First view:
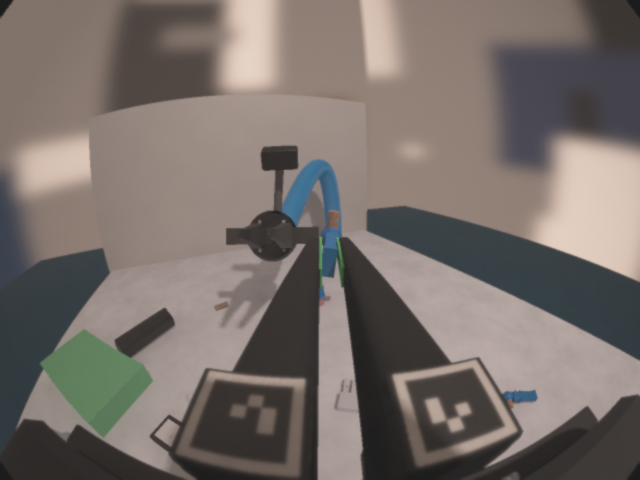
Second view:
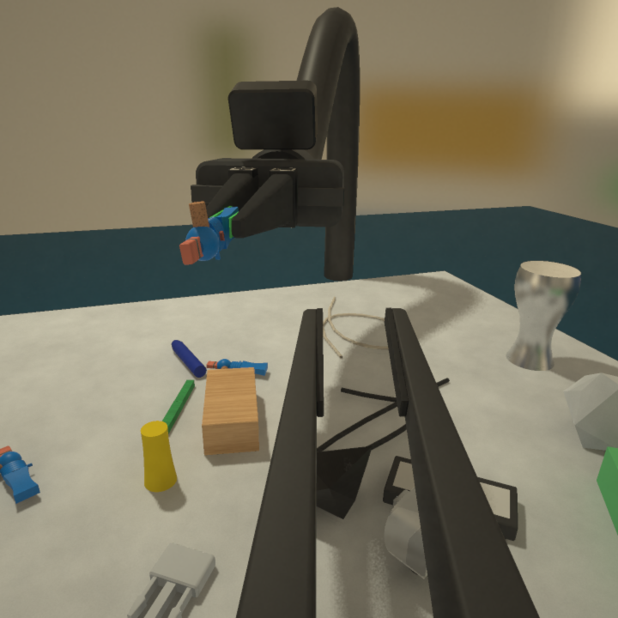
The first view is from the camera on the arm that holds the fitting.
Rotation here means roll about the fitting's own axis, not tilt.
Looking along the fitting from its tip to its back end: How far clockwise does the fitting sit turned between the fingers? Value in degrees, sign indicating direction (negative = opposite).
-7
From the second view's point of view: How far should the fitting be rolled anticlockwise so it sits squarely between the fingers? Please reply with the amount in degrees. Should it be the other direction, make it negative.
-7
